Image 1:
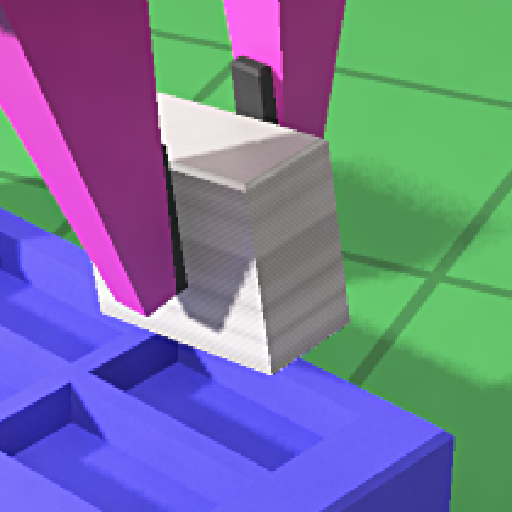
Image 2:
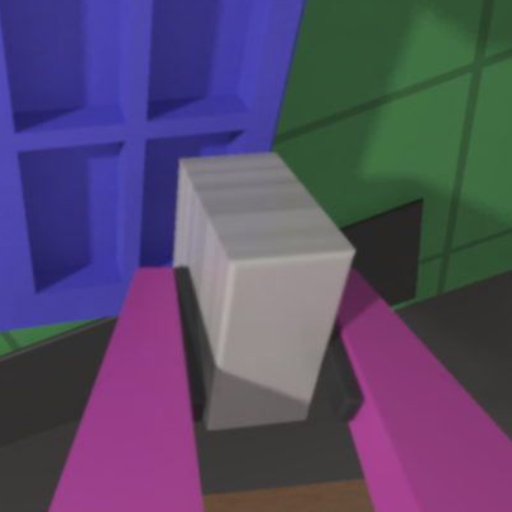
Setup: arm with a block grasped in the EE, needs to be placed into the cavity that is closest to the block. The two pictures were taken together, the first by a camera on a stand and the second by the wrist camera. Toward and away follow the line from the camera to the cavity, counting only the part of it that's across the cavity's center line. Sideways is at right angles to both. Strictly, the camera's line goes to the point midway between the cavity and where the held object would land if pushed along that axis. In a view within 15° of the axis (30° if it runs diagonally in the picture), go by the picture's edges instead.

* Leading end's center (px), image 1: [223, 321]
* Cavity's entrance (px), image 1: [222, 393]
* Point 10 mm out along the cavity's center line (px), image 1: [223, 329]
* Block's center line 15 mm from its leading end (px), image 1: [208, 220]
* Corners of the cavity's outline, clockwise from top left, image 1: [87, 372], [177, 321], [361, 415], [271, 472]
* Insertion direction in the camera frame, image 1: [0.02, 0.82, 0.57]
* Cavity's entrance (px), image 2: [187, 212]
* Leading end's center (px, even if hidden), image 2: [217, 235]
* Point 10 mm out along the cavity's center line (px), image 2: [204, 249]
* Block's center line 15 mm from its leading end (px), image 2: [245, 293]
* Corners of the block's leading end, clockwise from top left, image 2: [182, 160], [269, 154], [245, 297], [173, 304]
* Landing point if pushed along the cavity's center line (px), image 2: [201, 202]
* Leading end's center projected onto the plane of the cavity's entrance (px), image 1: [223, 380]

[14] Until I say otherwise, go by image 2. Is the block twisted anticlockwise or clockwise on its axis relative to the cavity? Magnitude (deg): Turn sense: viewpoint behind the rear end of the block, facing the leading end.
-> 0 degrees

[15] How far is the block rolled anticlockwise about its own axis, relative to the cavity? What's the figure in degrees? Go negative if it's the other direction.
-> 0

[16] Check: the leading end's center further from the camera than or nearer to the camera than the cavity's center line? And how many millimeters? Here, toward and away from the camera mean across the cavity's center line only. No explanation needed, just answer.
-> 1 mm nearer

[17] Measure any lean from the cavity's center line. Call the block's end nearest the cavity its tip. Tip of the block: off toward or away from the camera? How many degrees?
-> Away, 8°

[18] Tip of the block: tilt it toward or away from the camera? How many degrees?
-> Toward, 8°

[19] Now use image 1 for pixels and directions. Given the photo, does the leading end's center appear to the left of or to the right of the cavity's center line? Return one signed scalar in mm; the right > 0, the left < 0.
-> 0
